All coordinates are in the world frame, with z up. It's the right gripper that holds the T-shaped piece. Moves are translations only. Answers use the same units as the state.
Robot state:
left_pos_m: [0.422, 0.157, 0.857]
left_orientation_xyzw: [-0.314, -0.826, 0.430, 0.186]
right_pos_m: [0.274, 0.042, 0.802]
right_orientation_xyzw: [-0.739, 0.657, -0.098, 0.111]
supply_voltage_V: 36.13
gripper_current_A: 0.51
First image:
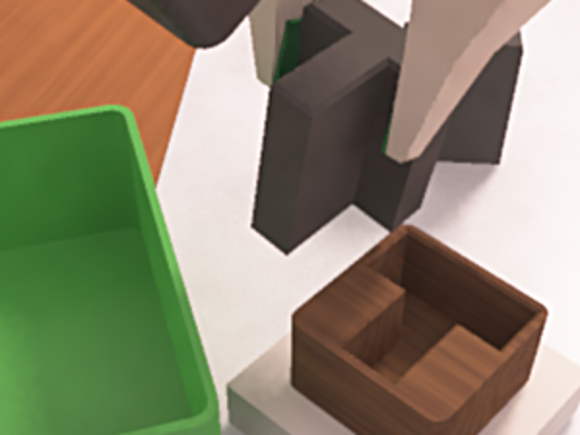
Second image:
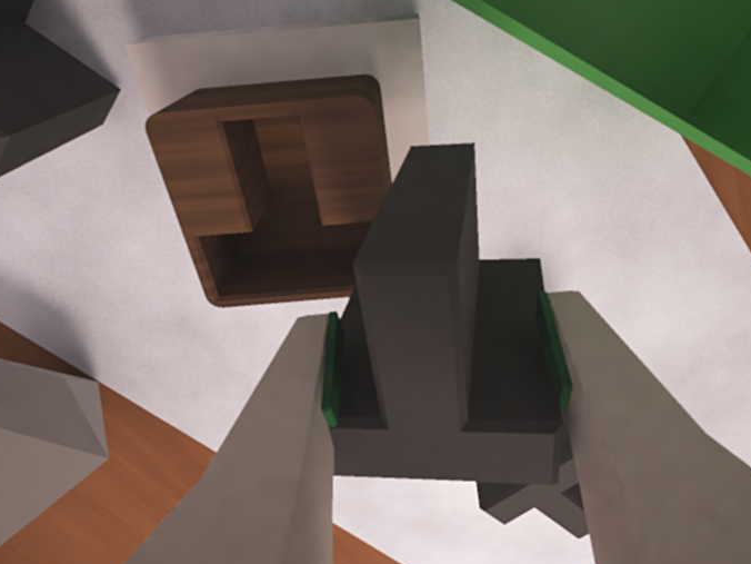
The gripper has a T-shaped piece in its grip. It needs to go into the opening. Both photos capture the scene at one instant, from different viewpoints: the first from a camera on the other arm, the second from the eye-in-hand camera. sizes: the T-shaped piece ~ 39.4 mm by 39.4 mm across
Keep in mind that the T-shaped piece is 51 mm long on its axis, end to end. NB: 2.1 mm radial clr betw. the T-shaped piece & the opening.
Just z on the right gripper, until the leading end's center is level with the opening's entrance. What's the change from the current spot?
[0.000, 0.000, -0.011]

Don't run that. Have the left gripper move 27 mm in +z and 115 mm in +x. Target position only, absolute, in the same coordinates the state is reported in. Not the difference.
[0.537, 0.157, 0.884]

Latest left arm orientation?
[-0.314, -0.826, 0.430, 0.186]
